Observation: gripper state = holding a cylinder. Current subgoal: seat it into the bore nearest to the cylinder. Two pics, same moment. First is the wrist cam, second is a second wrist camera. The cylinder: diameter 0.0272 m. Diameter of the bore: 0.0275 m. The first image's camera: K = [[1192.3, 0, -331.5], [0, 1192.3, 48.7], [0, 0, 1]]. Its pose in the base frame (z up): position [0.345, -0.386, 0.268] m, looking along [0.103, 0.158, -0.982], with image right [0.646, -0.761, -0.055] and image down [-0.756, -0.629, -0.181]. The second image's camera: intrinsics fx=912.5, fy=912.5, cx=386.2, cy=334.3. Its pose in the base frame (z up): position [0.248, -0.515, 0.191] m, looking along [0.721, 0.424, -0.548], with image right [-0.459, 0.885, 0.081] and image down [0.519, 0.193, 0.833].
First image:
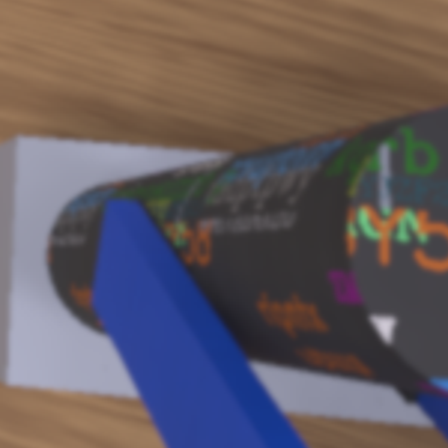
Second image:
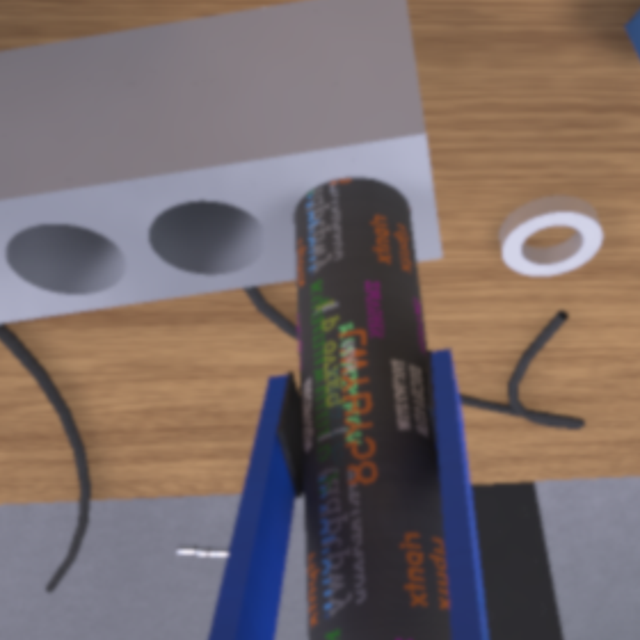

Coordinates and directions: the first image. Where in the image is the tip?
(125, 260)
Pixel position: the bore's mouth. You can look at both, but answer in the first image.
(126, 260)
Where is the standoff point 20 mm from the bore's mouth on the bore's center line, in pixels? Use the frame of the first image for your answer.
(166, 259)
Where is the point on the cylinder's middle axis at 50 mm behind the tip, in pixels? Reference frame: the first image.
(245, 257)
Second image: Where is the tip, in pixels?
(352, 218)
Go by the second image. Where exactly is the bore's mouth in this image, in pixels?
(352, 217)
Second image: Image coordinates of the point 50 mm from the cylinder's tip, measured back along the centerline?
(367, 405)
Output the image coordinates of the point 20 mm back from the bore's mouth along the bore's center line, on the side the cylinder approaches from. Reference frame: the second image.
(358, 286)
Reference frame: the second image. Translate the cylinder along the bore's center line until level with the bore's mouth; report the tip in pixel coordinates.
(352, 217)
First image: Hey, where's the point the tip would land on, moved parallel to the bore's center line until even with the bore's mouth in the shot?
(125, 260)
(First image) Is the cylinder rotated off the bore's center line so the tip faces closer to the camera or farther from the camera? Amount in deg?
0°
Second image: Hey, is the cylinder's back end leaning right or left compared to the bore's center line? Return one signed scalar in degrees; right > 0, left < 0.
0
